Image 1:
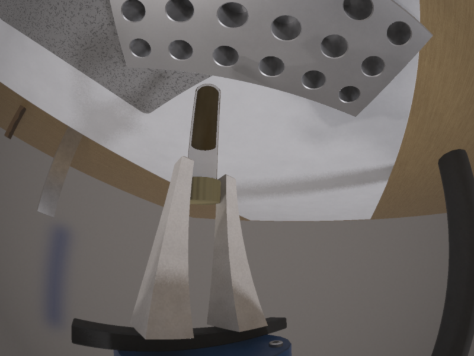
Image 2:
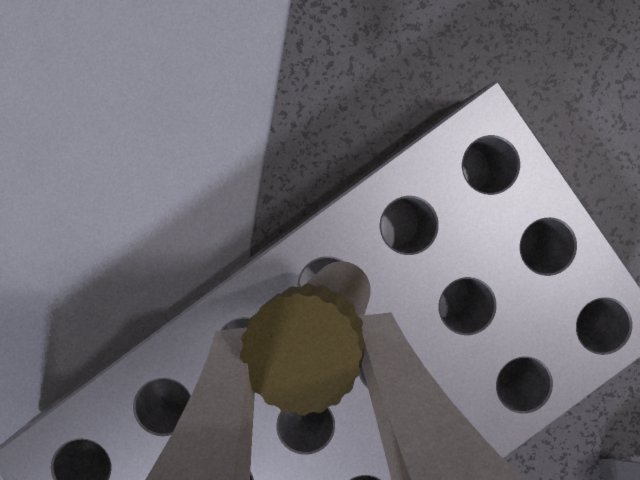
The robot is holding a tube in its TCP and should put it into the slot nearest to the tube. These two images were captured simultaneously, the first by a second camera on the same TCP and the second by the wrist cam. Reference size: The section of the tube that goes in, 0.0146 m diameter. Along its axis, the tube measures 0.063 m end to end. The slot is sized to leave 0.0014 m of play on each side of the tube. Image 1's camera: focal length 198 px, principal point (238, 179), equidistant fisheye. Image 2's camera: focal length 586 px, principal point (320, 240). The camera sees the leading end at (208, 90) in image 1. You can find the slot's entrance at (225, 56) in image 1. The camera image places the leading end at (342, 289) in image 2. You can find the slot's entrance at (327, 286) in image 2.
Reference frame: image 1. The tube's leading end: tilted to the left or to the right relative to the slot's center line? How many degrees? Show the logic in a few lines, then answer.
Leading end at (208, 90)
50 mm back along its center line: (201, 175)
If it were straight, that would be at (184, 170)
The difference has a component of 18.1 px to the right
At about 2.16 px/mm, that's 18.1 / 2.16 = 8.4 mm
Its rear end leans asin(8.4 / 50) = 10° that way, so its leading end points to the left
Final answer: 10° left
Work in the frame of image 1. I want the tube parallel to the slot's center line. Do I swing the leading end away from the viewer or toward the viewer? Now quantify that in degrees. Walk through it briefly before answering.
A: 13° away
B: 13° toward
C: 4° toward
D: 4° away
Leading end at (208, 90)
50 mm back along its center line: (201, 175)
If it were straight, that would be at (184, 170)
The difference has a component of 2.7 px away from the viewer
At about 0.75 px/mm, that's 2.7 / 0.75 = 3.6 mm
Its rear end leans asin(3.6 / 50) = 4° that way, so its leading end points toward the viewer
Final answer: D
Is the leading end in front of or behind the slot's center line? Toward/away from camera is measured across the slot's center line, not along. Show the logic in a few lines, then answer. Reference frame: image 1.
Leading end at (208, 90), slot at (225, 56)
Gap along the axis ≈ 34.3 mm
Pushed straight in, it lands at (220, 58)
Its miss has a component of 3.0 px away from the viewer
Scale that way ≈ 1.15 px/mm
Offset = 3.0 / 1.15 = 2.6 mm
Final answer: Behind
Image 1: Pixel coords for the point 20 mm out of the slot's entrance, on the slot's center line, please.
(219, 74)
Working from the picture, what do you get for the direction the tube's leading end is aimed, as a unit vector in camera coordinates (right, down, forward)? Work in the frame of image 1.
[0.00, -0.97, 0.24]
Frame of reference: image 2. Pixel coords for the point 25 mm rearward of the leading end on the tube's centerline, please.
(330, 307)
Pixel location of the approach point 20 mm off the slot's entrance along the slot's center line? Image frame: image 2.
(331, 295)
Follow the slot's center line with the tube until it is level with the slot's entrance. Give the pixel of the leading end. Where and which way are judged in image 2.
(332, 273)
